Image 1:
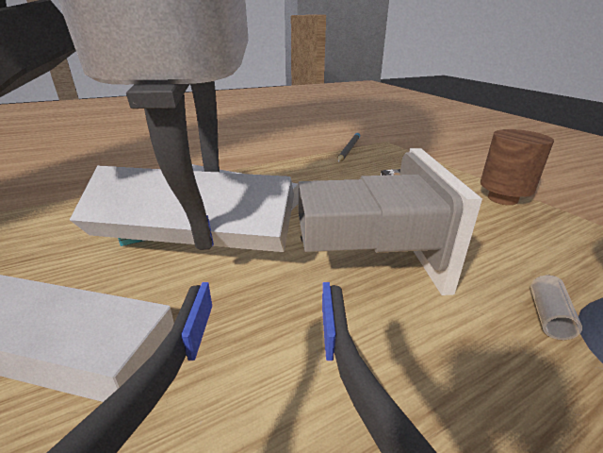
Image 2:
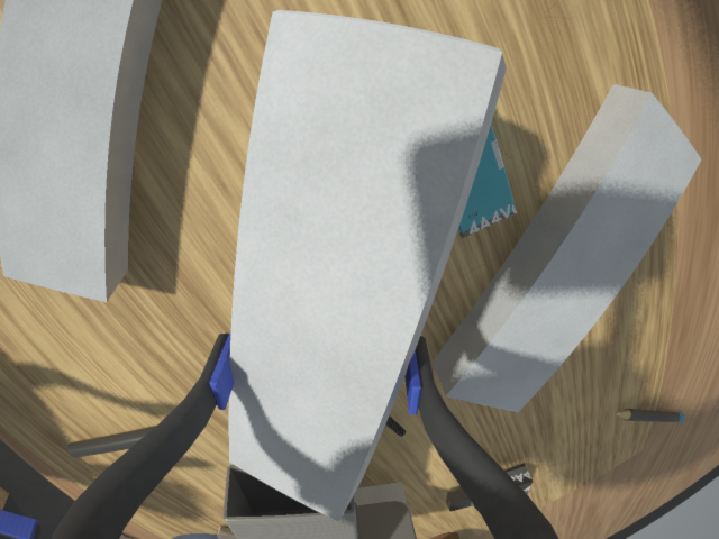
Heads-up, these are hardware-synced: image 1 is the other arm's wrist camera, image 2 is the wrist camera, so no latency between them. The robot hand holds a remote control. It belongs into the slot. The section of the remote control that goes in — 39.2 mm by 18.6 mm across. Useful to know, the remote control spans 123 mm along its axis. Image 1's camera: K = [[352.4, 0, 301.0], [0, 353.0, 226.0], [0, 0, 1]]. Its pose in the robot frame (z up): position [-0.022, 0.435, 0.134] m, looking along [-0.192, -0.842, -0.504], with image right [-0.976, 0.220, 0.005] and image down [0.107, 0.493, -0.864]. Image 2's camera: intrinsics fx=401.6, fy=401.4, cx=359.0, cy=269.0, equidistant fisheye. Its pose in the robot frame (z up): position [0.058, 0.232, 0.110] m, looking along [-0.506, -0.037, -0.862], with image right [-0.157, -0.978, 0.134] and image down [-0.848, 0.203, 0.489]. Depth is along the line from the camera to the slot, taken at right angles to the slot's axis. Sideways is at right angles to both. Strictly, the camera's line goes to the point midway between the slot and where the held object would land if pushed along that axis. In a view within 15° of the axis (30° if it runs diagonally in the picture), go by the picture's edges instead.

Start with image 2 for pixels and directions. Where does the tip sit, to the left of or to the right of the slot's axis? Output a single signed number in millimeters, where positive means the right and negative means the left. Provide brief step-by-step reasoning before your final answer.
Tip at (296, 473), slot at (286, 489)
Gap along the axis ≈ 7.4 mm
Pushed straight in, it lands at (299, 484)
Its miss has a component of 13.1 px to the right
Scale that way ≈ 2.96 px/mm
Offset = 13.1 / 2.96 = 4.4 mm
So: 4.4

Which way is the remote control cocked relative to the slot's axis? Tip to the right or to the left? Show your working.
Tip at (296, 473)
50 mm back along its center line: (319, 361)
If it were straight, that would be at (267, 362)
The difference has a component of 50.5 px to the right
At about 4.17 px/mm, that's 50.5 / 4.17 = 12.1 mm
Its tail end leans asin(12.1 / 50) = 14° that way, so its tip points to the left
So: left

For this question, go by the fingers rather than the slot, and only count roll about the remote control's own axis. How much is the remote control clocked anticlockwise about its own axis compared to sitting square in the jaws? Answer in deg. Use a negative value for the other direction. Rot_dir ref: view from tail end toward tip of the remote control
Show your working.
Across its tip, its midline runs from (246, 445) to (349, 499)
Square in the fingers, that would run from (237, 462) to (354, 481)
So it's rolled about 23° clockwise
So: -23

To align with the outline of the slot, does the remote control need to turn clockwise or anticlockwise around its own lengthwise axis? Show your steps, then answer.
Across its tip, its midline runs from (246, 445) to (349, 499)
Matched to the slot, that would run from (236, 468) to (353, 475)
So it's rolled about 31° clockwise
So: anticlockwise
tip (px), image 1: (287, 214)
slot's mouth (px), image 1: (301, 214)
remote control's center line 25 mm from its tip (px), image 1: (245, 211)
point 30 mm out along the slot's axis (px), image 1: (247, 216)
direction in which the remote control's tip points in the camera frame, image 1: [0.99, 0.07, -0.14]
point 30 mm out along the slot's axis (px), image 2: (270, 437)
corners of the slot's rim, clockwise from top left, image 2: (230, 467), (344, 459), (351, 509), (226, 516)
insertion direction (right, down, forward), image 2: [0.03, 0.87, 0.50]
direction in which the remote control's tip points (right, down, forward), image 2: [-0.22, 0.87, 0.45]
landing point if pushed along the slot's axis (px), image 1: (300, 213)

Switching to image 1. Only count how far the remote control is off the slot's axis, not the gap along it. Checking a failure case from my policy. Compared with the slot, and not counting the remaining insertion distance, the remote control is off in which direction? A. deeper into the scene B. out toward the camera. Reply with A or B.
A
